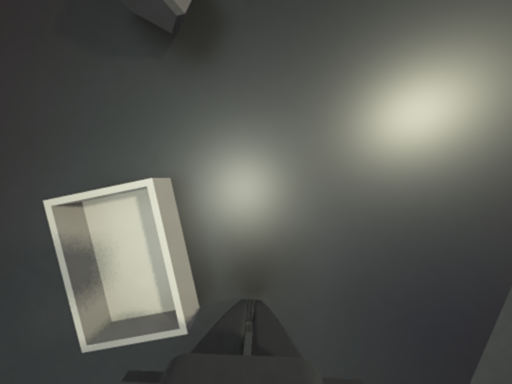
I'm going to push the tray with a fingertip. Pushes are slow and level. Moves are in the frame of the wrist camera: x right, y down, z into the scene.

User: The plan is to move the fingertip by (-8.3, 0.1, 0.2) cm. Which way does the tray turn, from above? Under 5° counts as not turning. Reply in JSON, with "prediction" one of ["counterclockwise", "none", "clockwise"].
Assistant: {"prediction": "clockwise"}

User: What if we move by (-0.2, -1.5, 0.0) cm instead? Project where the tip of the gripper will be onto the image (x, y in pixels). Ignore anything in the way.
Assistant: (248, 281)

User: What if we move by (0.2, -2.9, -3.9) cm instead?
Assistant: (253, 285)
